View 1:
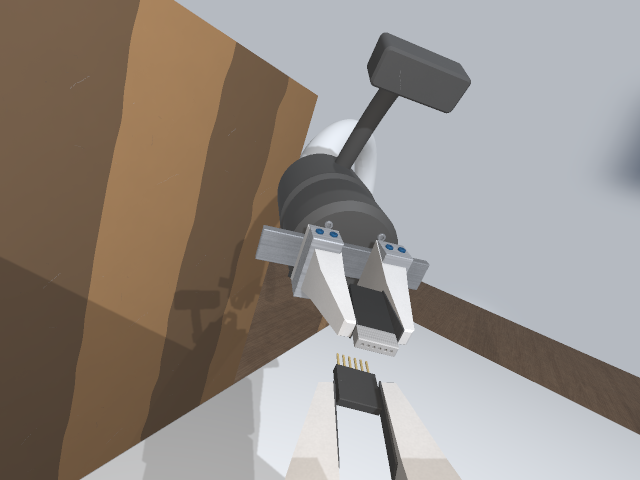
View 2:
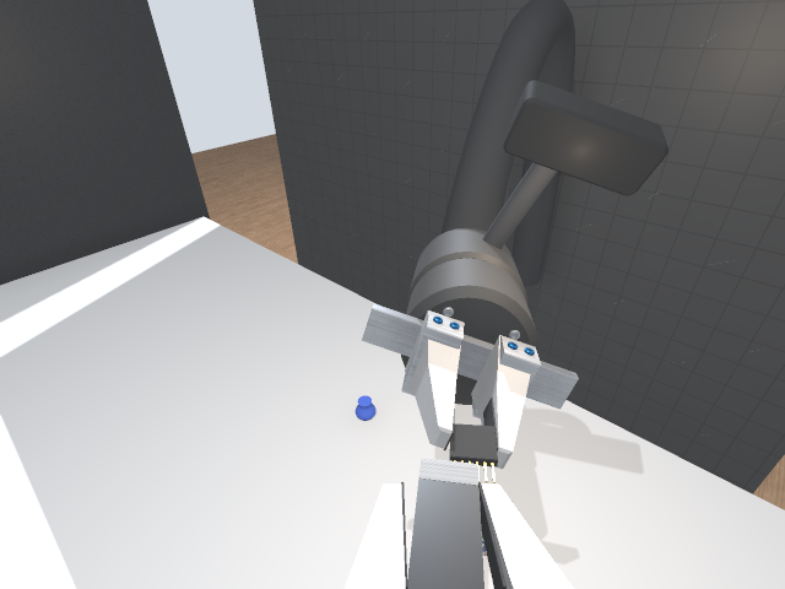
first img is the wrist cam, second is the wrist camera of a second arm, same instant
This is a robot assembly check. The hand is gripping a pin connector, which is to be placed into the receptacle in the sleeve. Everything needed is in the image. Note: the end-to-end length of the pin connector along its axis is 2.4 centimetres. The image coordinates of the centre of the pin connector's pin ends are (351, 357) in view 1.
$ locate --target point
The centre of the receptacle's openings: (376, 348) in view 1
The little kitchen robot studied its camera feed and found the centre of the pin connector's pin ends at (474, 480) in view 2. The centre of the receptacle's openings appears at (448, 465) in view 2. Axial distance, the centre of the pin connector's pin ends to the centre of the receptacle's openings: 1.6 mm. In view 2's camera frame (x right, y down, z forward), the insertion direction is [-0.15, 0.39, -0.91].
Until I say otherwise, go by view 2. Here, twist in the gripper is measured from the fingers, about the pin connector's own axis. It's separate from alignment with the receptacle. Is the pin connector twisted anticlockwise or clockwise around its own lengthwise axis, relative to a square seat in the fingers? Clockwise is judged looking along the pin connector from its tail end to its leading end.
clockwise
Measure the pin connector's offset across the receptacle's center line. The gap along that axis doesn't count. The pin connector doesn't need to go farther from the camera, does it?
No, it doesn't.
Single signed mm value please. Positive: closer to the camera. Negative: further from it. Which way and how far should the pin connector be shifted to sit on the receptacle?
7.3
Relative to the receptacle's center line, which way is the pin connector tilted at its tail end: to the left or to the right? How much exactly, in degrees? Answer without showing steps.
0°
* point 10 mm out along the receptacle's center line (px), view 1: (380, 366)
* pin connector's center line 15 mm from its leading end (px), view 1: (356, 386)
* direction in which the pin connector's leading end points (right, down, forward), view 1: [-0.02, -0.39, 0.92]
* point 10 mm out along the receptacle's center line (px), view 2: (449, 443)
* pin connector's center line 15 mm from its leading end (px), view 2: (472, 446)
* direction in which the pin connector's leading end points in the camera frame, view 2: [-0.14, 0.43, -0.89]
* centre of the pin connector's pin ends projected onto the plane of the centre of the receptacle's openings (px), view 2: (474, 484)
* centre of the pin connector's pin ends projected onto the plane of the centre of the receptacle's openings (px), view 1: (351, 355)
